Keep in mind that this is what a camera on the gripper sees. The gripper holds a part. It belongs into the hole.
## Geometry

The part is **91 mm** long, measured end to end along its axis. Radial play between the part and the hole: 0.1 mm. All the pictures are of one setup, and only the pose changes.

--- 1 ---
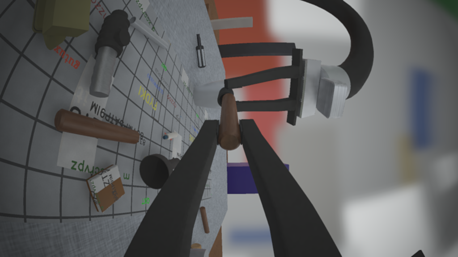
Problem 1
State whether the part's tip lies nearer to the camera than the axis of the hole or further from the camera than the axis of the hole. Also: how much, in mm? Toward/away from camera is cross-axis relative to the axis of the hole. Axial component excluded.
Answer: Nearer, 1.8 mm
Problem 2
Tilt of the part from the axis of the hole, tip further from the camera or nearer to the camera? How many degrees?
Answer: 0 degrees
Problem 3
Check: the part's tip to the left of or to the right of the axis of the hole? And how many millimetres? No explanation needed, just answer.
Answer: Right, 3.1 mm
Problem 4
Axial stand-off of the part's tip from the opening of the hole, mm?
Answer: Hard to tell at this size: roughly 0 to 5 mm. A closer look would settle it.

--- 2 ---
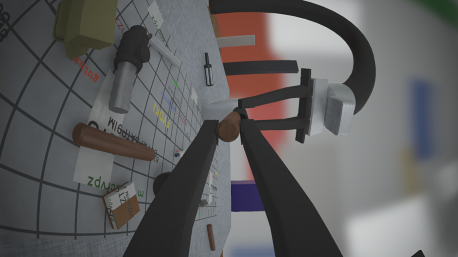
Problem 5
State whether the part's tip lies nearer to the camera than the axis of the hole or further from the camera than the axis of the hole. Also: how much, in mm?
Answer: Nearer, 3.3 mm
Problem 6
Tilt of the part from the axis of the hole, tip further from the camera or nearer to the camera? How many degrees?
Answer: Further, 12 degrees
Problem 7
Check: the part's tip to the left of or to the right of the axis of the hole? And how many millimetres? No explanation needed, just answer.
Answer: Left, 6.9 mm
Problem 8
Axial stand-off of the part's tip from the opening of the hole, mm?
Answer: Hard to tell at this size: roughly 0 to 6 mm. A closer look would settle it.

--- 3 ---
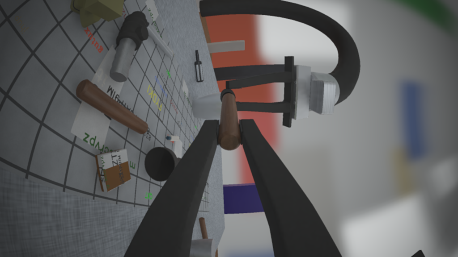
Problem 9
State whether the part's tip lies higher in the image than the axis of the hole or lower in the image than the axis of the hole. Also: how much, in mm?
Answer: Higher, 1.5 mm
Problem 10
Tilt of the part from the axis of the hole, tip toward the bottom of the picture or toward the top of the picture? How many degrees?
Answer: Up, 8 degrees
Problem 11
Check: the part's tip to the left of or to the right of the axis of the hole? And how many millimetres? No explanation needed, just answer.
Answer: Right, 0.3 mm
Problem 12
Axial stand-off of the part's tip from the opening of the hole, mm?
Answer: Hard to tell from nearly end-on: roughly 5 to 27 mm. A look from the side would settle it.

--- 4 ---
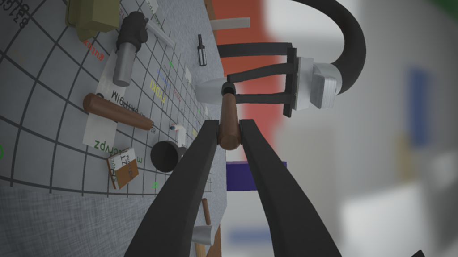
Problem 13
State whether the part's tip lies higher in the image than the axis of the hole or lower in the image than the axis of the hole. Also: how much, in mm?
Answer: 0.0 mm
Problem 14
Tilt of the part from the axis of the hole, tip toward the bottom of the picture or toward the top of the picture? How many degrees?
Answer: 0 degrees
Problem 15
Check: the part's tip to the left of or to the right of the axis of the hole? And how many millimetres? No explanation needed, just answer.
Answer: 0.0 mm
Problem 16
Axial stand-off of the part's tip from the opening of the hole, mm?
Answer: Hard to tell from nearly end-on: roughly 12 to 34 mm. A look from the side would settle it.

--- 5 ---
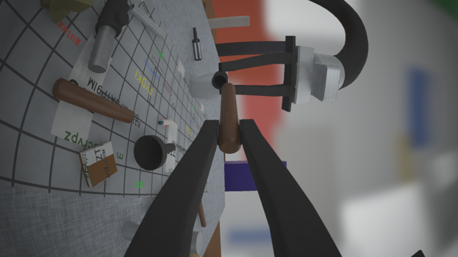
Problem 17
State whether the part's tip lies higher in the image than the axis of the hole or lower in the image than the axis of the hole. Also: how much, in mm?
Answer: Lower, 4.9 mm
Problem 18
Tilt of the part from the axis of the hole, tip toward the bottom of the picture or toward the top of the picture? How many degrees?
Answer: Up, 10 degrees
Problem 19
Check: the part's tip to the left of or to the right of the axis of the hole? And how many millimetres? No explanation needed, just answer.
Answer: Right, 9.3 mm
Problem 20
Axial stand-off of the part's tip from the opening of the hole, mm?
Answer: Hard to tell from nearly end-on: roughly 0 to 17 mm. A look from the side would settle it.

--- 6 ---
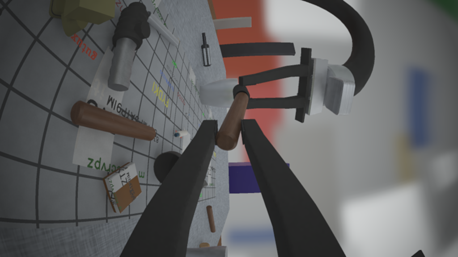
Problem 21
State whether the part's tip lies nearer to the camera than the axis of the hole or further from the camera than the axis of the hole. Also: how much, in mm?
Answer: 0.0 mm
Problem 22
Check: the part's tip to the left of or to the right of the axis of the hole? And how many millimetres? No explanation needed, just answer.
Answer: 0.0 mm
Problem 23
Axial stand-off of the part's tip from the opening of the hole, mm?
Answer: Hard to tell at this size: roughly 0 to 10 mm. A closer look would settle it.
